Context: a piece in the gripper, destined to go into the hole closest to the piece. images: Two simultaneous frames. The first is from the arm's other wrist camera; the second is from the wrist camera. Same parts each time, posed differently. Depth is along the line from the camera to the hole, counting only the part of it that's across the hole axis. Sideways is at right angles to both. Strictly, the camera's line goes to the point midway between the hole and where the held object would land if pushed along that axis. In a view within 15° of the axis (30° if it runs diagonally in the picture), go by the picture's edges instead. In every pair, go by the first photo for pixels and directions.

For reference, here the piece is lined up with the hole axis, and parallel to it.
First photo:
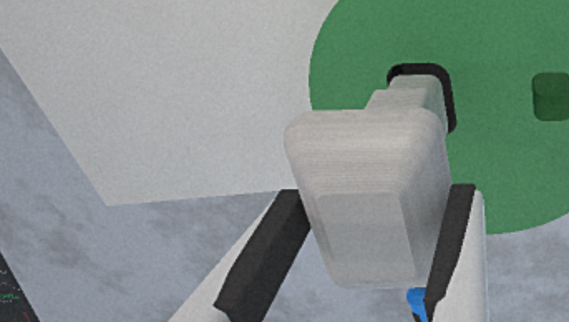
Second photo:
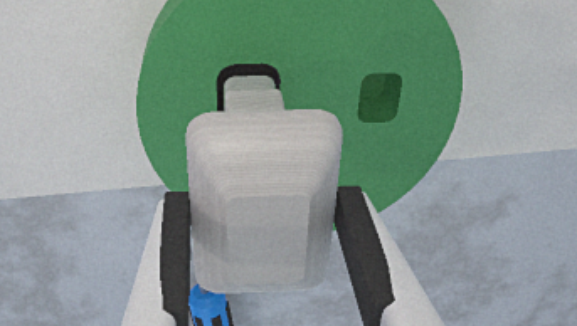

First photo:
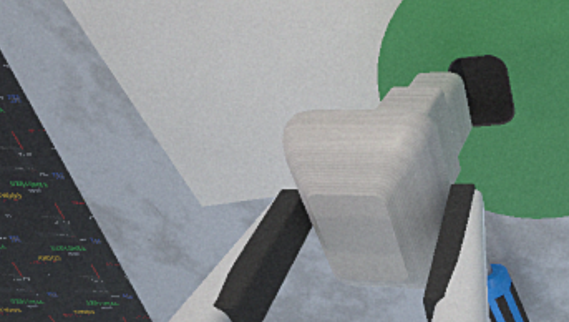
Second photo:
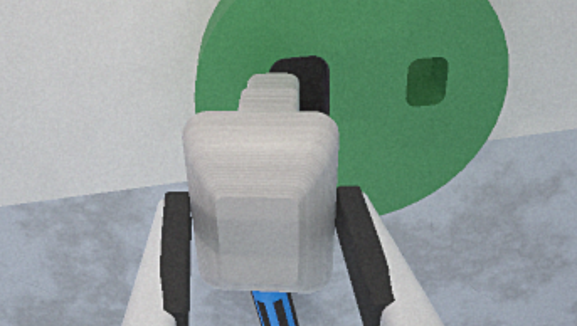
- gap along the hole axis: 16 mm
